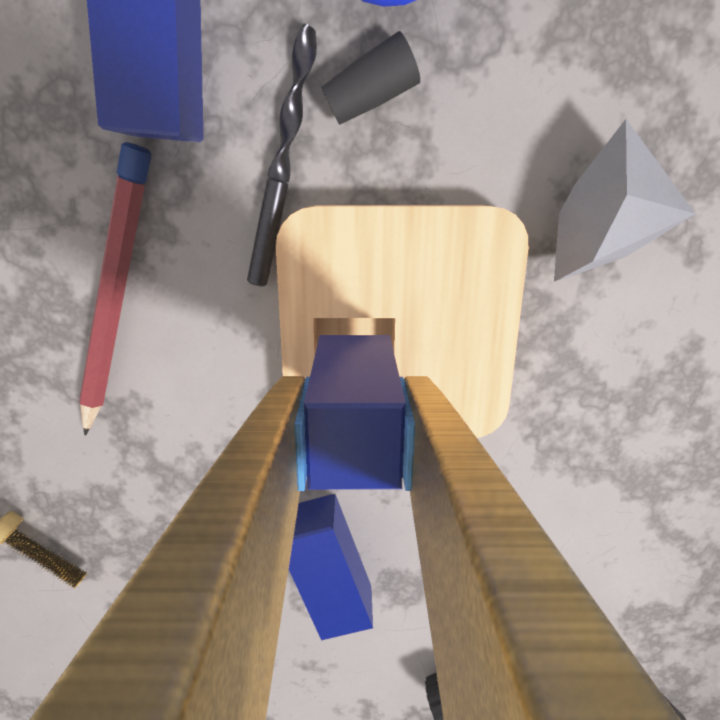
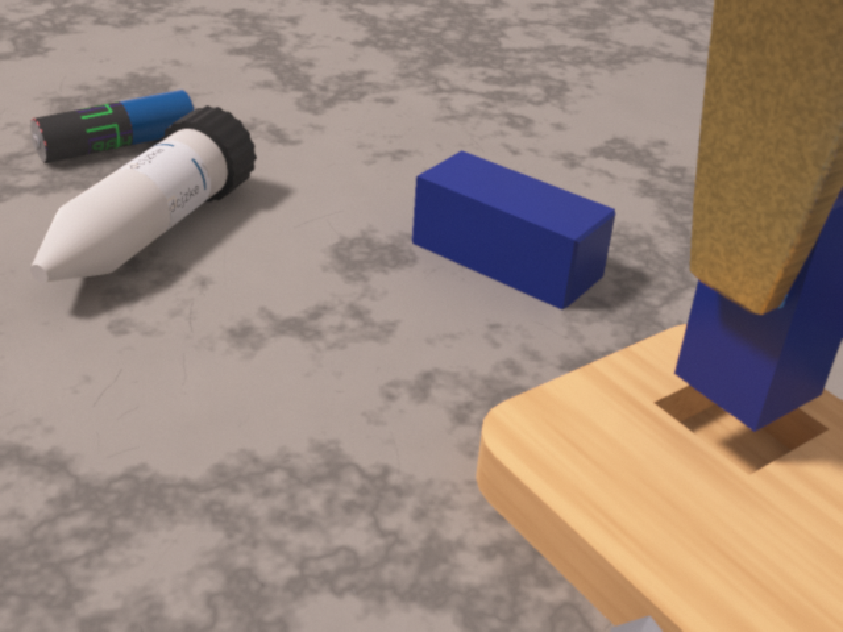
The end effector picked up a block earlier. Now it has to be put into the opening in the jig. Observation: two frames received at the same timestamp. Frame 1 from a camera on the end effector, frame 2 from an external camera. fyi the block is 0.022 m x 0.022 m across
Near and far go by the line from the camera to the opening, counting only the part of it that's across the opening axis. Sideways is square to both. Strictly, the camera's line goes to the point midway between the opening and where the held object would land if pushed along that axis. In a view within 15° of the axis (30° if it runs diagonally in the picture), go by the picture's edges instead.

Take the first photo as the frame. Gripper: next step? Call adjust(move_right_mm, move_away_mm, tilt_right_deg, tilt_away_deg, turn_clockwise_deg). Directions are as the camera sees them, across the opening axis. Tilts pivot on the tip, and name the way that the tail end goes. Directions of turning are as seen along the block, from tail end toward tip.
adjust(-0.1, -0.7, 0, 0, 0)
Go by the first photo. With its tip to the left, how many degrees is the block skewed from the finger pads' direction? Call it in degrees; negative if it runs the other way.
0.0
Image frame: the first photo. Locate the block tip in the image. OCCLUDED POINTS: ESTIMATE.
(354, 366)
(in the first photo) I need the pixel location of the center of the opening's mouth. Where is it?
(354, 356)
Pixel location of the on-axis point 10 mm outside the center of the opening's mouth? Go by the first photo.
(354, 367)
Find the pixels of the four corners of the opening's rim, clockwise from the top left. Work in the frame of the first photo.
(313, 318), (395, 318), (393, 393), (315, 393)
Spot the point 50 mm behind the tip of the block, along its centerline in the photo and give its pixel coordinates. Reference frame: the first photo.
(354, 444)
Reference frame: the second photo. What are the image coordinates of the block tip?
(746, 387)
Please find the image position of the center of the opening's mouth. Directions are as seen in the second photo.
(740, 415)
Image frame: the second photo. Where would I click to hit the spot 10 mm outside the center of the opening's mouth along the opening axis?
(752, 380)
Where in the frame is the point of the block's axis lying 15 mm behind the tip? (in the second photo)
(764, 331)
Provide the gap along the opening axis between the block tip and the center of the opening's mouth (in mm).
7.5 mm
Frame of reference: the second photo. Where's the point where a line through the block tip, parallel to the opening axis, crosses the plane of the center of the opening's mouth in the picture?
(737, 414)
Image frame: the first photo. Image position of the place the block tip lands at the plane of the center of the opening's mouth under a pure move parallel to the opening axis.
(354, 358)
